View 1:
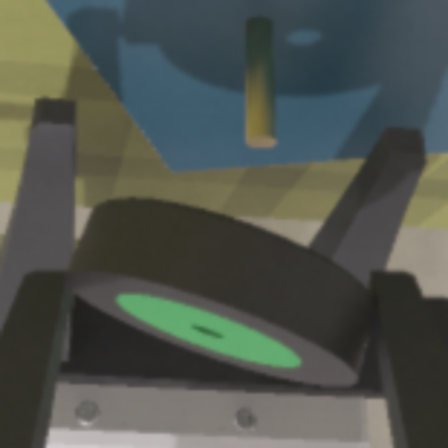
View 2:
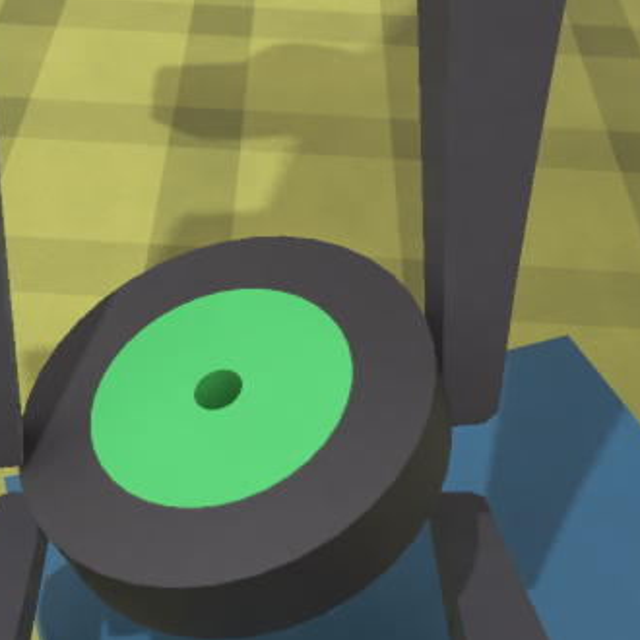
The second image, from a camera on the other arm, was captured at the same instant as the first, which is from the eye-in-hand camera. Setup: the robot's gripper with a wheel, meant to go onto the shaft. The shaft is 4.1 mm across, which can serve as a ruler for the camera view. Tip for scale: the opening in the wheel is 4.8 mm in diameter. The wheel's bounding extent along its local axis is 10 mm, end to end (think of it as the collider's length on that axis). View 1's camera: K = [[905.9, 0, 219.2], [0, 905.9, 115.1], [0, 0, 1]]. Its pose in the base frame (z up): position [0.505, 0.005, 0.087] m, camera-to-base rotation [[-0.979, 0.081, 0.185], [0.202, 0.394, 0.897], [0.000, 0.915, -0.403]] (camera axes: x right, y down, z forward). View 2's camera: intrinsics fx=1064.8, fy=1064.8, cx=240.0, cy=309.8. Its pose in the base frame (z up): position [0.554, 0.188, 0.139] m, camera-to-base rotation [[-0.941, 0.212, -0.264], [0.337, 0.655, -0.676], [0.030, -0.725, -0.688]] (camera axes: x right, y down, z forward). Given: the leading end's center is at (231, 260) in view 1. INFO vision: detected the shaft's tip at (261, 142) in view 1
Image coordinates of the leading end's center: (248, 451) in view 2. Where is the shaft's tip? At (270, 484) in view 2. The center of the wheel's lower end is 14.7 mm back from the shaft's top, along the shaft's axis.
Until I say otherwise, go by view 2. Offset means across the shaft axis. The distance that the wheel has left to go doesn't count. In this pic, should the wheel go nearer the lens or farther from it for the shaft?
Farther
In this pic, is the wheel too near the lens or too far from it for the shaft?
Too near
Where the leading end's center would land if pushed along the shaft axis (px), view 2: (244, 536)
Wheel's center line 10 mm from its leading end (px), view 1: (208, 330)
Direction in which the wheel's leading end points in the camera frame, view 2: [0.29, 0.66, 0.69]
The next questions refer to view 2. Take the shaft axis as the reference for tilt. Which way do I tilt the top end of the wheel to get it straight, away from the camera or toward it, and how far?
Away from the camera, 4.0 degrees
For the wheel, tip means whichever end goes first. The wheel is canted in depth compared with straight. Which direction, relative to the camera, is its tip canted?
Away from the camera
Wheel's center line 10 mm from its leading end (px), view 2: (218, 391)
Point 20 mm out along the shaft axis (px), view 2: (280, 364)
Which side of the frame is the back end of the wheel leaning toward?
Left
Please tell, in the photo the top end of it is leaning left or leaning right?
left
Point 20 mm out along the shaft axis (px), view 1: (264, 287)
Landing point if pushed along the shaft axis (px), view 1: (231, 159)
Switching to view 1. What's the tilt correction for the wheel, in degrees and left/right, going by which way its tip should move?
18.6° left
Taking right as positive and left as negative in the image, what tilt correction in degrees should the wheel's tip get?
-18.6°
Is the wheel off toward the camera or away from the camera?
away from the camera
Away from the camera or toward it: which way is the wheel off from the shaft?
away
